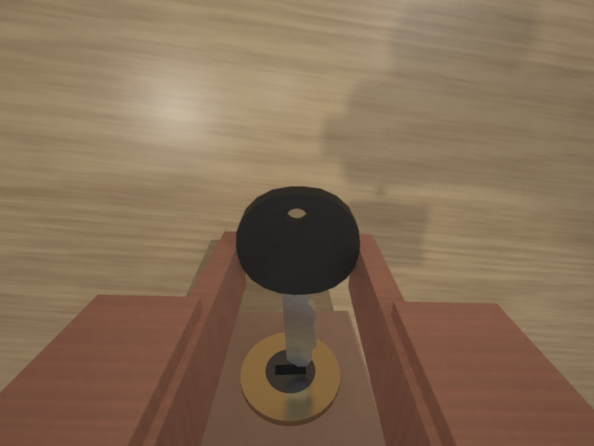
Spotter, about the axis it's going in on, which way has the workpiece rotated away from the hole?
Clockwise

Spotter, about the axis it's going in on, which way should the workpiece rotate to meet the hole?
Counterclockwise

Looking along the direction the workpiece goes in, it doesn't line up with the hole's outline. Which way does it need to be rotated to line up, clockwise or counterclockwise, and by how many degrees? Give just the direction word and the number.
counterclockwise 4

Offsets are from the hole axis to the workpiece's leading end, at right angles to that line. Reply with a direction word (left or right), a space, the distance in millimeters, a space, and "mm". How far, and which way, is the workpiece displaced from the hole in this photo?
right 3.1 mm

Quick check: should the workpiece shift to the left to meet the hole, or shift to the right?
It should shift to the left.

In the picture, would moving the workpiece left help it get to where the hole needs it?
Yes

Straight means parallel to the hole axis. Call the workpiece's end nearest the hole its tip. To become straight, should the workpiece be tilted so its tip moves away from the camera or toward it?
It should be tilted so its tip moves toward the camera.

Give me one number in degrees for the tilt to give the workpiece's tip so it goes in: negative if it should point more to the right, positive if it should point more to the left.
+3°

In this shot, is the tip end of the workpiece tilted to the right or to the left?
It's tilted to the right.
